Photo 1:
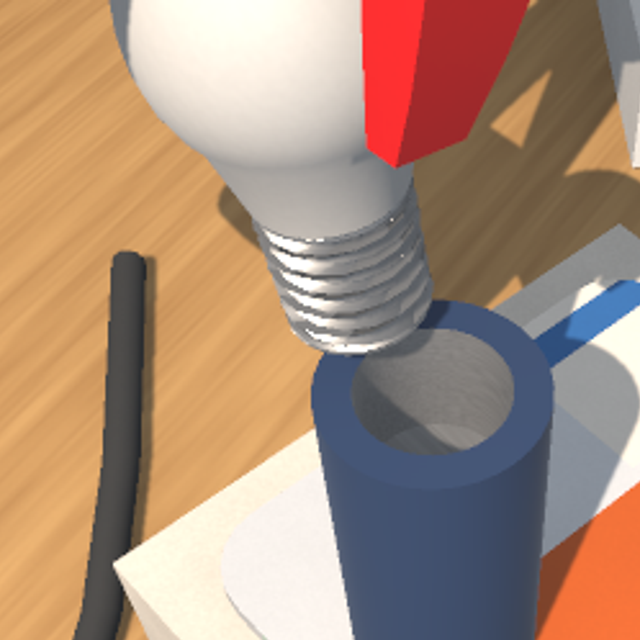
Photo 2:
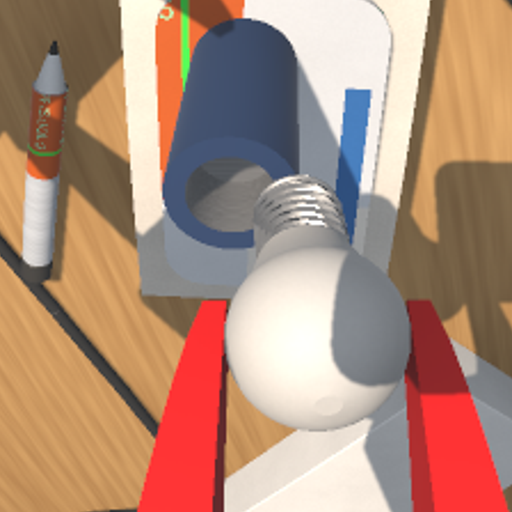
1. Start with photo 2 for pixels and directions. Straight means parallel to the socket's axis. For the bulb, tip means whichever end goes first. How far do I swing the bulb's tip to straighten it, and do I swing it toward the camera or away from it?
4°, toward the camera

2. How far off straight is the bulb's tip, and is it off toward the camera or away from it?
4°, away from the camera

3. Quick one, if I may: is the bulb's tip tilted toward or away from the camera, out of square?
Away

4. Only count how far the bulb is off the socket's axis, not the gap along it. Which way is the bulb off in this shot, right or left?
It's off to the right.

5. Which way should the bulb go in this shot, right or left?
It should go left.

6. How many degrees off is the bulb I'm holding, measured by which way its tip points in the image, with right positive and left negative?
-5°

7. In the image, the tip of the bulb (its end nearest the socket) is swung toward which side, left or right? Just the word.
left

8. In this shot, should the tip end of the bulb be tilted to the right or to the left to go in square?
It should be tilted to the right.
